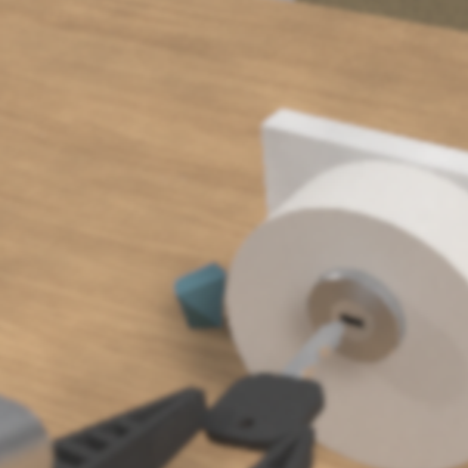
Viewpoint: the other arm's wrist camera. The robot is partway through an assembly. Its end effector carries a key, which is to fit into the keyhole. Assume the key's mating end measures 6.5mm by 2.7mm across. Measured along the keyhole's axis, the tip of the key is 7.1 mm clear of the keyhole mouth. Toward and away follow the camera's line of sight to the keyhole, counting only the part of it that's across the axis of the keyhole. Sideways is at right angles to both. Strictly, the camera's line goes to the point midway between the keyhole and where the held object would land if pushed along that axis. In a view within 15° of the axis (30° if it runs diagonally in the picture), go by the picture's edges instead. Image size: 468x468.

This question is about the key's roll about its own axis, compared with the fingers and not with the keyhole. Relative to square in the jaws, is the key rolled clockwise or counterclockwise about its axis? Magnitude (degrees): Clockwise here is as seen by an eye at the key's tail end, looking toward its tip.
Can't tell exactly from this view: somewhere between 1° counterclockwise and 42° counterclockwise. A closer look or another angle would help.
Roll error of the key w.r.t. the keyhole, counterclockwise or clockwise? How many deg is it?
Unclear from this view: probably between 1° counterclockwise and 43° counterclockwise. I'd look again from closer, or from another side.
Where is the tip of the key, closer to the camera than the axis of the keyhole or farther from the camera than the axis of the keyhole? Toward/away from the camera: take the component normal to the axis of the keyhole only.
Closer
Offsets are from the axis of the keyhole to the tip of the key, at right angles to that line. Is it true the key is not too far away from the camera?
Yes
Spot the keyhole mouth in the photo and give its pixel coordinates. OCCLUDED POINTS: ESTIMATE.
(352, 320)
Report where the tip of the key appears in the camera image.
(339, 326)
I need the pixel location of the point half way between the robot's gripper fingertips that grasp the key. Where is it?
(252, 423)
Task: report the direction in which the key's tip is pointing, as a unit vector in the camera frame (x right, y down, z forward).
[0.40, -0.56, 0.72]
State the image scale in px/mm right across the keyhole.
3.8
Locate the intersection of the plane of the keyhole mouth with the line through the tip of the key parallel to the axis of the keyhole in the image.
(352, 312)
